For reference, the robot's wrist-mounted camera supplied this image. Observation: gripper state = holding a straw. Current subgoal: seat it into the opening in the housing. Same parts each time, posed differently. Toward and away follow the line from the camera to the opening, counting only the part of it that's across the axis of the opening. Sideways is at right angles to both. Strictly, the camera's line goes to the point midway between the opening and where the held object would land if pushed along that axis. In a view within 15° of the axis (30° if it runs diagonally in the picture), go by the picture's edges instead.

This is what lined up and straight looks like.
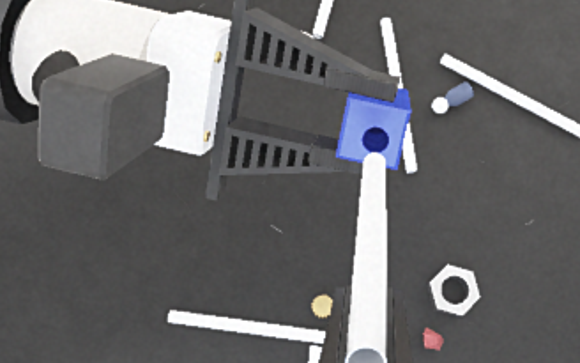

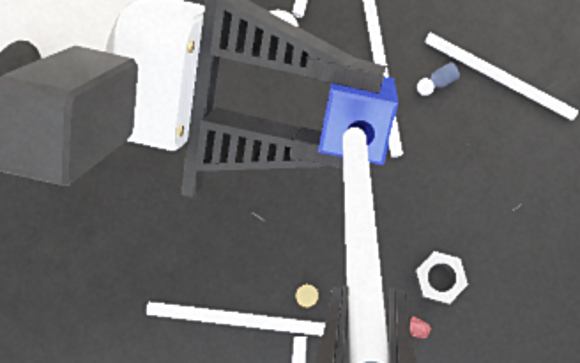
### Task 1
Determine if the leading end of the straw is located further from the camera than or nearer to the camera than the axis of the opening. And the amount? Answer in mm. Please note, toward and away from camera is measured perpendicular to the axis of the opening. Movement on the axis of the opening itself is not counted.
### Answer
3.7 mm nearer
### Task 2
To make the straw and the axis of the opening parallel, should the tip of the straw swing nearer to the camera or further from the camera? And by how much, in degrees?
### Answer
3 deg further
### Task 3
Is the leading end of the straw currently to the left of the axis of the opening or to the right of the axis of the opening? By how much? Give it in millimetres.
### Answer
2.3 mm left
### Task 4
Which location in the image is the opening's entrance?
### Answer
(360, 134)

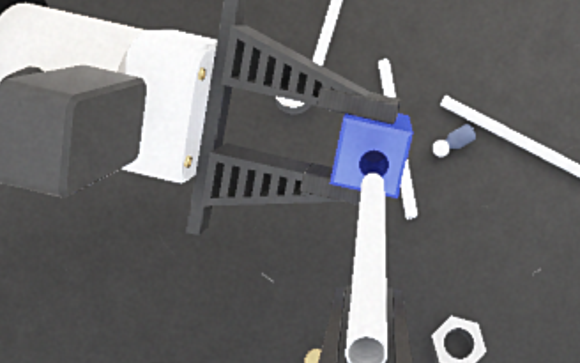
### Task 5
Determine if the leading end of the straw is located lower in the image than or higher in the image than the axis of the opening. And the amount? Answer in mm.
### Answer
6.9 mm lower
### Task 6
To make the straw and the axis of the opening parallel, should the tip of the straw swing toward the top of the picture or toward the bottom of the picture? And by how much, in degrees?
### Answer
1 deg down
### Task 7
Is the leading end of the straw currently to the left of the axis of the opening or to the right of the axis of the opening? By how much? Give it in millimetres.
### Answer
0.4 mm left
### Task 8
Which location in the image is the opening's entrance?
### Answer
(374, 164)

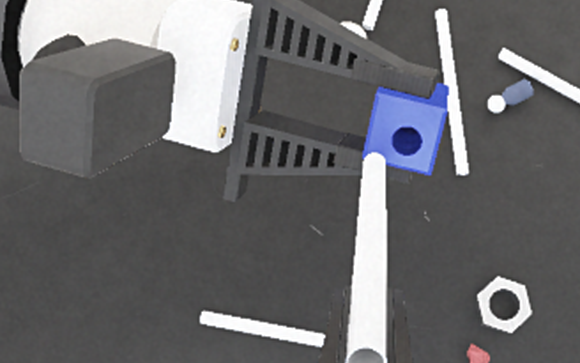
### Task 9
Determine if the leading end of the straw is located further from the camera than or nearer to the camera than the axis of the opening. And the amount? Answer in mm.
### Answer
11.8 mm further
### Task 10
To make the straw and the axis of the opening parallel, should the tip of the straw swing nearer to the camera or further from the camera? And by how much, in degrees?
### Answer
2 deg nearer
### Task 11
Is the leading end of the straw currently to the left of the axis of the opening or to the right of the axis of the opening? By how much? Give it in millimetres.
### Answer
8.9 mm left
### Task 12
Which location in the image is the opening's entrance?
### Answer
(406, 141)

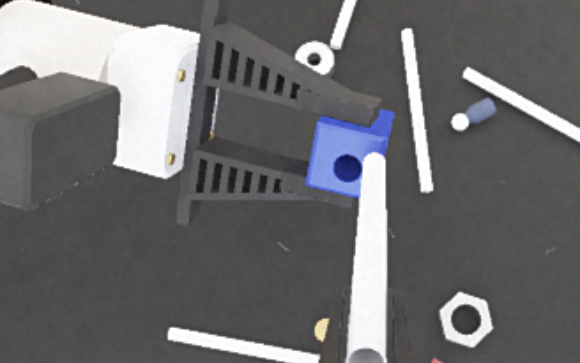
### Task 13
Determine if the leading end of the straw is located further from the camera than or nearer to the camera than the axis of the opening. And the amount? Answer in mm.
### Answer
7.1 mm nearer
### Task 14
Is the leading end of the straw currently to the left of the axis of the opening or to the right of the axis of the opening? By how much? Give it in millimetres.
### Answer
8.7 mm right
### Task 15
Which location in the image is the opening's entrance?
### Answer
(347, 168)
